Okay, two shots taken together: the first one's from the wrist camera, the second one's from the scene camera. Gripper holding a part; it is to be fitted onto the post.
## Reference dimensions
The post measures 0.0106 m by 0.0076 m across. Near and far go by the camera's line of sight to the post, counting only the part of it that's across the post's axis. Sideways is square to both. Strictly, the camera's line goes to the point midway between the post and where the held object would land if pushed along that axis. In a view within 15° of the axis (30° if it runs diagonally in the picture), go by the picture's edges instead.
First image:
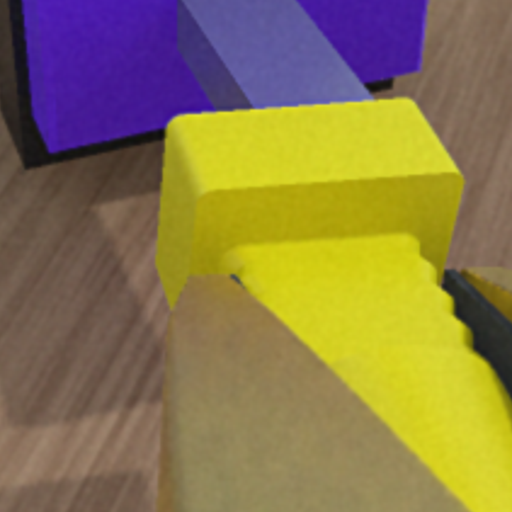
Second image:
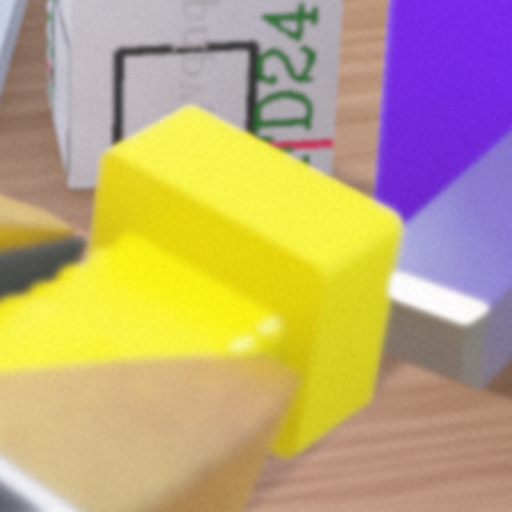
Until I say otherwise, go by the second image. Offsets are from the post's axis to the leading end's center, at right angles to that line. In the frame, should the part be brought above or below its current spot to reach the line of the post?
Below
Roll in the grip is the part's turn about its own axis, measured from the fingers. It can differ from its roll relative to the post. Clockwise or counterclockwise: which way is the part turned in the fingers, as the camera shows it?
counterclockwise
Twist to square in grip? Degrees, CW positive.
+4°
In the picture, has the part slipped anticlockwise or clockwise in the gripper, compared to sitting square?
anticlockwise
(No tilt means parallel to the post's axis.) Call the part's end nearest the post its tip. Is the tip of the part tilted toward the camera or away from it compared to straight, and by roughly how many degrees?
Toward the camera, 3°
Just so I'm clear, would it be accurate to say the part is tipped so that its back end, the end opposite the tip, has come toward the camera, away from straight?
No
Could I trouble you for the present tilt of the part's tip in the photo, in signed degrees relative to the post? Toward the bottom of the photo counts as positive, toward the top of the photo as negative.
+6°
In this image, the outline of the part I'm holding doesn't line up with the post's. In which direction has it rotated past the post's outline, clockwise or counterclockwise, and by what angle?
Clockwise, 5°.
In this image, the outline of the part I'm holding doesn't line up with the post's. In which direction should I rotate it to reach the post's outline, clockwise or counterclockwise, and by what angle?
Counterclockwise, 5°.
